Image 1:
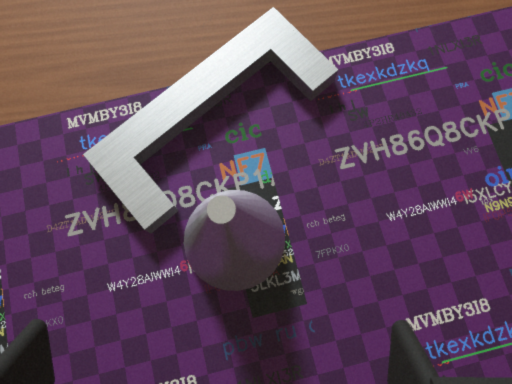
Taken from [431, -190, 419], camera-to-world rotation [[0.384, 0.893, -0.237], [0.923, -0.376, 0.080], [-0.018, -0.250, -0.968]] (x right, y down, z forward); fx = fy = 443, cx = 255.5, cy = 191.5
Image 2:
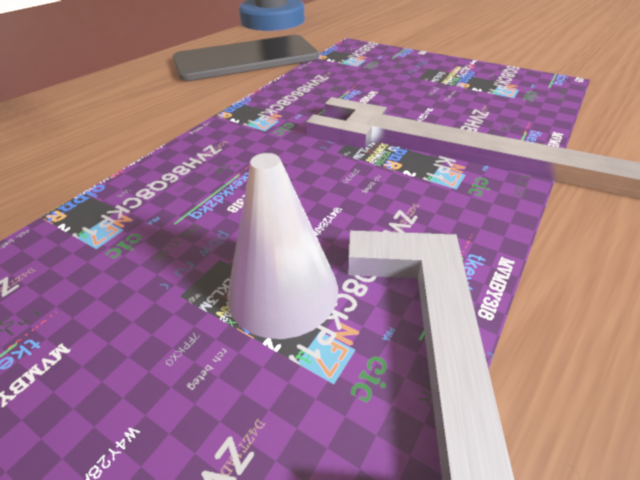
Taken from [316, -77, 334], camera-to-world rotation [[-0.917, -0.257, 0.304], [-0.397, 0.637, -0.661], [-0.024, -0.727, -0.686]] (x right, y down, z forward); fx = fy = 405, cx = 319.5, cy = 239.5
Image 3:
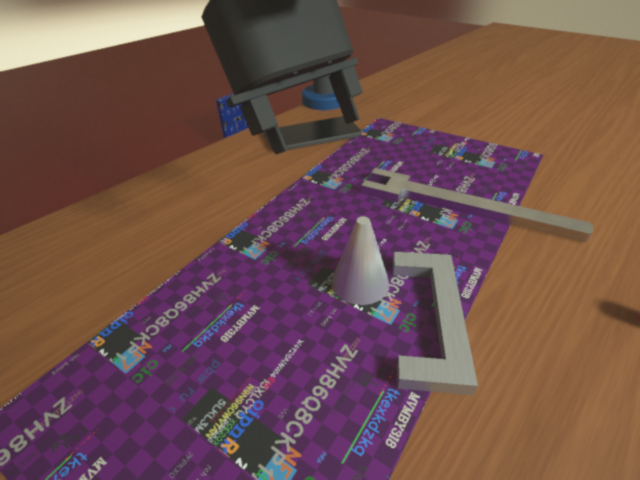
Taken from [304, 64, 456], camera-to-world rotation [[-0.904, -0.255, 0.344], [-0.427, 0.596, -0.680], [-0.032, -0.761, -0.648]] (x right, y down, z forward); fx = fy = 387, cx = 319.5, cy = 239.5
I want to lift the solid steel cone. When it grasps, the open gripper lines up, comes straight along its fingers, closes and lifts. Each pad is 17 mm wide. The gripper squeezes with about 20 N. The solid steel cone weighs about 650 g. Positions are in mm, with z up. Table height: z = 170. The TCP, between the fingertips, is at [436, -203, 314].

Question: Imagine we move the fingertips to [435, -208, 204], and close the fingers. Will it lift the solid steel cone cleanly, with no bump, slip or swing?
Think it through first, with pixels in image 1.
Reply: Open fingertips: [150, 330] and [312, 331]
Their height above the table: 34 mm
Way in: clear.
Between the pads: nothing. They close 31 mm short of it.
Answer: No
